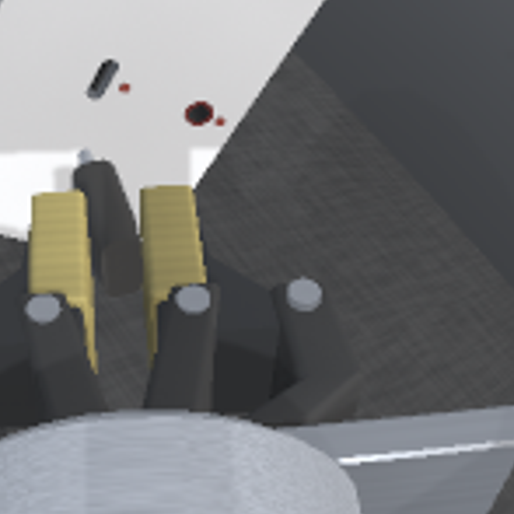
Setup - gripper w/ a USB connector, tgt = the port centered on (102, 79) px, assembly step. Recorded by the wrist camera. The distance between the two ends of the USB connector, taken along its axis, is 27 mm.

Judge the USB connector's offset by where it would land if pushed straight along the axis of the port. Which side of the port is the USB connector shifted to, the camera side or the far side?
The far side, 12 mm.
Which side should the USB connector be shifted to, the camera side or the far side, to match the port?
The camera side, 12 mm.
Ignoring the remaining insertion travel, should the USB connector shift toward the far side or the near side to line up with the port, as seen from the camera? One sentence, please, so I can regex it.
It should shift toward the near side.
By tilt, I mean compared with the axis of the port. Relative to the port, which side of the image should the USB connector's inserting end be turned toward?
Right
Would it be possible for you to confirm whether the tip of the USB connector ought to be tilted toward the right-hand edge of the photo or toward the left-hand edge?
It ought to be tilted toward the right-hand edge.
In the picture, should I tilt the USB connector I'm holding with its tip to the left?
No
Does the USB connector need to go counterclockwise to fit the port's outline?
No
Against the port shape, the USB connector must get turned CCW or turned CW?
CW
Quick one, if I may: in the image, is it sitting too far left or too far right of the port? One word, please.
left
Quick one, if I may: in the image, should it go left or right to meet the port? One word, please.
right
